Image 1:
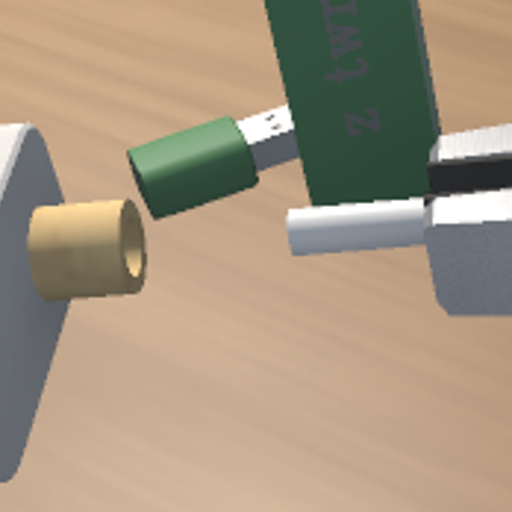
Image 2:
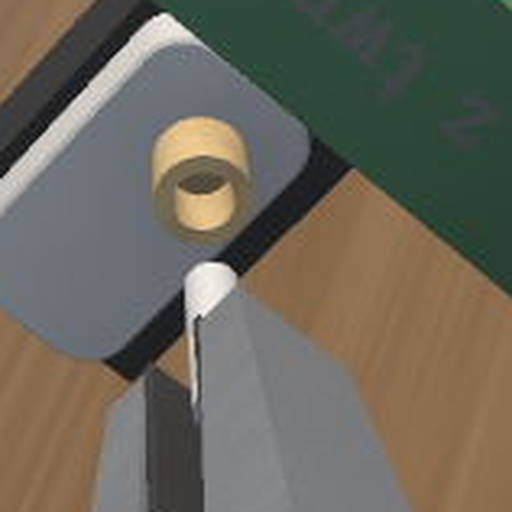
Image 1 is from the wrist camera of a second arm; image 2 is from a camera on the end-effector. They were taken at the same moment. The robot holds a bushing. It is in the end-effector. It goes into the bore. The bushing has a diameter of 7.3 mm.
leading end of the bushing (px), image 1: [292, 232]
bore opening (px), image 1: [132, 246]
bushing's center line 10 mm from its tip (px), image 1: [356, 227]
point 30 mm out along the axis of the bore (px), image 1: [323, 229]
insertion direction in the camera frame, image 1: [-1.00, 0.09, 0.03]
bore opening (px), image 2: [203, 201]
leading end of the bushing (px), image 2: [211, 286]
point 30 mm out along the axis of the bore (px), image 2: [213, 304]
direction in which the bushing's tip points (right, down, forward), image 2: [0.00, -0.41, 0.91]
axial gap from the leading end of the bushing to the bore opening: 0.0252 m
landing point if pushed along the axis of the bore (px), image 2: [203, 201]
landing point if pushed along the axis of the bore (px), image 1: [132, 246]
